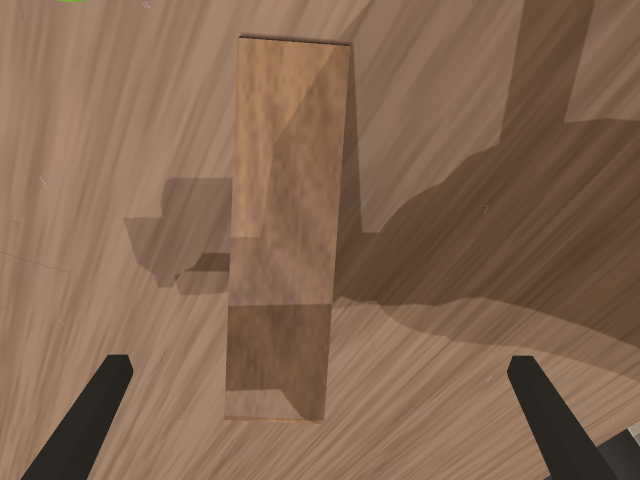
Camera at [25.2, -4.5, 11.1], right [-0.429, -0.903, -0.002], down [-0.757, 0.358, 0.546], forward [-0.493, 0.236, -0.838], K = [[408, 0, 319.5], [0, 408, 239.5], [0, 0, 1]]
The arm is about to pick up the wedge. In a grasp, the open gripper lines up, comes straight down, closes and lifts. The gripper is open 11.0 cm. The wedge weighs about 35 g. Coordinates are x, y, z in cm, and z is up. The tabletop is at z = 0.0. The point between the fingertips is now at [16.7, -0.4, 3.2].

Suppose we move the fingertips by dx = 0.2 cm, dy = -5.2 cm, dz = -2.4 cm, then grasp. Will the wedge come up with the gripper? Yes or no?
No

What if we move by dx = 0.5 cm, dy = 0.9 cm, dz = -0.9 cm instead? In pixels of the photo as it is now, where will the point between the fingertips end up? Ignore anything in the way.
[287, 335]
